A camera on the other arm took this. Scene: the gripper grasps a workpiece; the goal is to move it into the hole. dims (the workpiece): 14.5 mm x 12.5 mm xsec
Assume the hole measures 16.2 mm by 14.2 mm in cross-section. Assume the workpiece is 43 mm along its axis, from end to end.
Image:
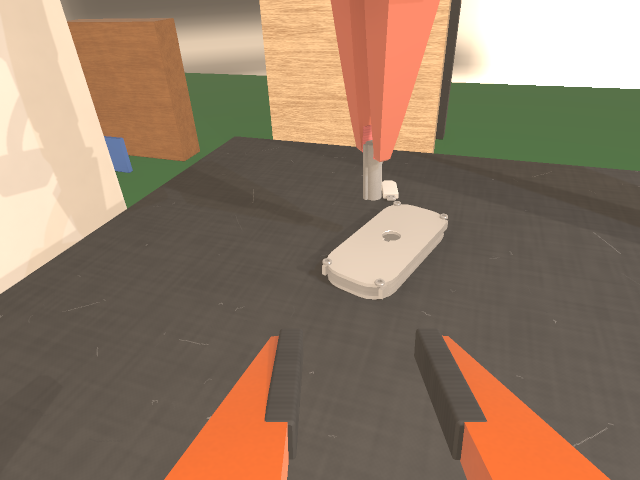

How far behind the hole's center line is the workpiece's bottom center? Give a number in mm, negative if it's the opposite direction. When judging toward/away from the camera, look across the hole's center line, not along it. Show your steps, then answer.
Bottom at (373, 196), hole at (391, 235)
Gap along the axis ≈ 27.3 mm
Pushed straight in, it lands at (372, 227)
Its miss has a component of 7.6 px away from the viewer
Scale that way ≈ 0.66 px/mm
Offset = 7.6 / 0.66 = 11.5 mm
Final answer: 11.5
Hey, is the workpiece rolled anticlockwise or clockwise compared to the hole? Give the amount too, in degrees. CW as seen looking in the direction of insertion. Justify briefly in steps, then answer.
Across its bottom, its midline runs from (365, 199) to (381, 194)
Matched to the hole, that would run from (368, 200) to (378, 193)
So it's rolled about 25° clockwise
Final answer: clockwise, 25°
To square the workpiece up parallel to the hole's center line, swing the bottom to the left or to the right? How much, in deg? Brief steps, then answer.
Bottom at (373, 196)
30 mm back along its center line: (373, 159)
If it were straight, that would be at (374, 160)
The difference has a component of 0.9 px to the left
At about 1.37 px/mm, that's 0.9 / 1.37 = 0.7 mm
Its rear end leans asin(0.7 / 30) = 1° that way, so its bottom points to the right
Final answer: left, 1°
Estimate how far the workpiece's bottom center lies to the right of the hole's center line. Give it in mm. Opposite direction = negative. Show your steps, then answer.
Bottom at (373, 196), hole at (391, 235)
Gap along the axis ≈ 27.3 mm
Pushed straight in, it lands at (372, 227)
Its miss has a component of 19.7 px to the left
Scale that way ≈ 1.27 px/mm
Offset = 19.7 / 1.27 = 15.5 mm
Final answer: -15.5
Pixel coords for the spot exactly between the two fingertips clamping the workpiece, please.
(372, 154)
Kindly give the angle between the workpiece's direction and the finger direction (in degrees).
3°
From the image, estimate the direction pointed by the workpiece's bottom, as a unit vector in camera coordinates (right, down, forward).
[0.06, 0.85, 0.53]
